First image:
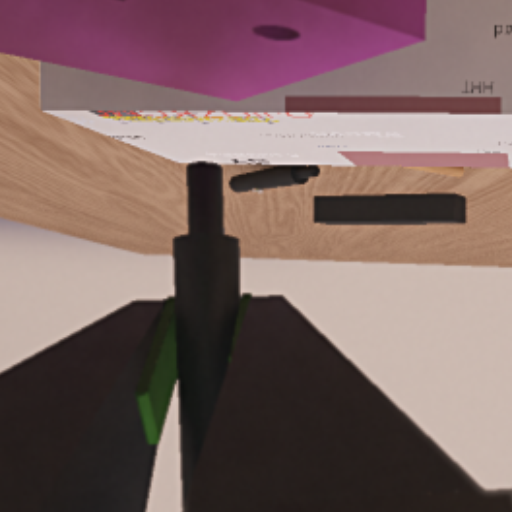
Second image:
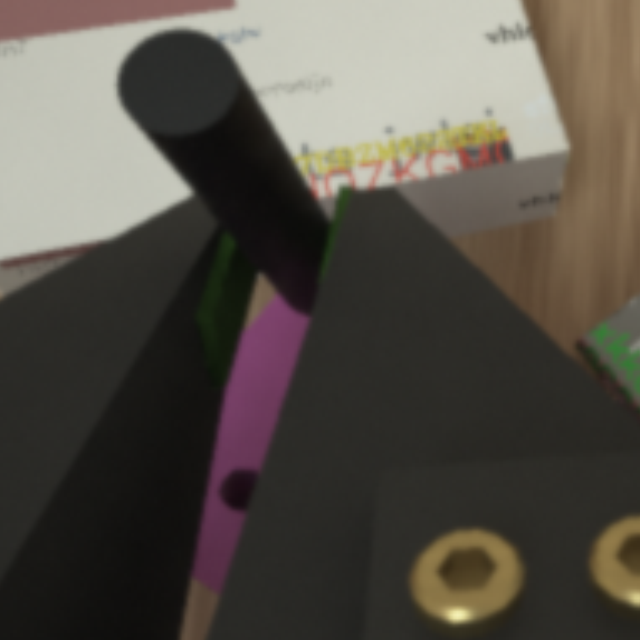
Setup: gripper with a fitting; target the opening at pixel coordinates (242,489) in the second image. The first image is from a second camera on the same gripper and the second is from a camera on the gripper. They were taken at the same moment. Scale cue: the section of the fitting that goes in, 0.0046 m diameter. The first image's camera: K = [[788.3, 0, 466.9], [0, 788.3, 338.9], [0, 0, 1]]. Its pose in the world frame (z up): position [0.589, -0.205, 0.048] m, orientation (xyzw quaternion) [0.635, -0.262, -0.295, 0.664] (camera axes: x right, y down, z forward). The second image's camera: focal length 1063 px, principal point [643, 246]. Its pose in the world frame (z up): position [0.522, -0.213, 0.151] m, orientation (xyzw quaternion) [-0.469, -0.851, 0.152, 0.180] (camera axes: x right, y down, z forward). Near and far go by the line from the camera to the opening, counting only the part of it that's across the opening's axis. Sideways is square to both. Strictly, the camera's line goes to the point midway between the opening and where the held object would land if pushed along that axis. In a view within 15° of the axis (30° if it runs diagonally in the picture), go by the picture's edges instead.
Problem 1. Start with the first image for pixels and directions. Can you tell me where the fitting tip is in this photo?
[204, 166]
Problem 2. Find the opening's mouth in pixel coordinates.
[276, 33]
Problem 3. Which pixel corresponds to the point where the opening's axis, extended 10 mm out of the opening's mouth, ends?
[275, 126]
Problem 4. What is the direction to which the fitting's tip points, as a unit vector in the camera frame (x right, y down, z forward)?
[-0.06, -0.99, 0.09]
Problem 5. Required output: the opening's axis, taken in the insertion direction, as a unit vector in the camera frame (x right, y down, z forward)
[0.03, -1.00, -0.06]
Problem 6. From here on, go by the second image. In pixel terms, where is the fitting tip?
[333, 300]
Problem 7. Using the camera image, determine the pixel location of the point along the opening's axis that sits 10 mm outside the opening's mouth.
[226, 468]
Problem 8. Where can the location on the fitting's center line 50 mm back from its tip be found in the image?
[220, 140]
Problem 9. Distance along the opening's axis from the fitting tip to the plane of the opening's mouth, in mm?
12.0 mm
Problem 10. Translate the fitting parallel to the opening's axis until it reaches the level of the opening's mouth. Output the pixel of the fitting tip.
[342, 336]
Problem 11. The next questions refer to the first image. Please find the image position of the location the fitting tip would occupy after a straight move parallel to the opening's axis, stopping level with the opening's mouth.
[205, 73]
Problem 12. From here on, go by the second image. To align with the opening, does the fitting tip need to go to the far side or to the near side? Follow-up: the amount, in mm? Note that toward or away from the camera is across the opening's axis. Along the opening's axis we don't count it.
Near side, 12.7 mm
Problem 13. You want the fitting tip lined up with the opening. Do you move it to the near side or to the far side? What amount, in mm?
Near side, 12.7 mm
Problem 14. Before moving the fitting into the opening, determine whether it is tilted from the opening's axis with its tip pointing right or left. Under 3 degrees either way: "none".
Right
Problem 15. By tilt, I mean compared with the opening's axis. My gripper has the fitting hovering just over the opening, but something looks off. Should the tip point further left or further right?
Further left.
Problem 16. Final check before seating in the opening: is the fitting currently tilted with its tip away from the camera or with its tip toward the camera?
It is tilted with its tip 7° away from the camera.
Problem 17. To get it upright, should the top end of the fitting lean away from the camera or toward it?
away
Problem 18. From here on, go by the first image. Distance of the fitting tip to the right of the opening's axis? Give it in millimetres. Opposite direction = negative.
-8.1
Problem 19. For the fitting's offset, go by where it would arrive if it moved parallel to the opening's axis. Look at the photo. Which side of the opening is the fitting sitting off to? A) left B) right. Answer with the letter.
A
